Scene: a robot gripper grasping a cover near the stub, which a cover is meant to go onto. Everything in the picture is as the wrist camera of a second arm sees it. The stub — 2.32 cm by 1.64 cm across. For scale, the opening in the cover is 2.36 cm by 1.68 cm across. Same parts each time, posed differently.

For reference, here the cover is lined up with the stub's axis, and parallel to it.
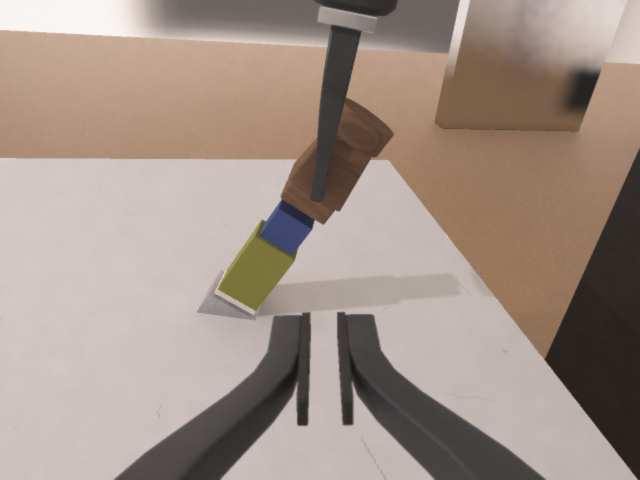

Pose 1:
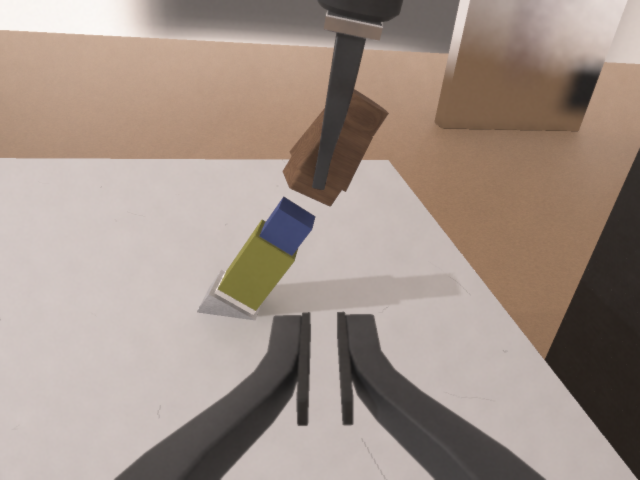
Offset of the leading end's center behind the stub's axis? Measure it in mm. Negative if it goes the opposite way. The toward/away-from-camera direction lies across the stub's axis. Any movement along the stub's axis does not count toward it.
10.1
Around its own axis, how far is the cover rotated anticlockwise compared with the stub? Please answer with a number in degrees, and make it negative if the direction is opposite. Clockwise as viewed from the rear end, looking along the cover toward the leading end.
19.1
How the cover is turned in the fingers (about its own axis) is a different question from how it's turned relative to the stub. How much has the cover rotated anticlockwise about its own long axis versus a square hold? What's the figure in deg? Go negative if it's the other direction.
13.1
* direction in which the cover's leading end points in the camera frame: [-0.53, 0.77, 0.37]
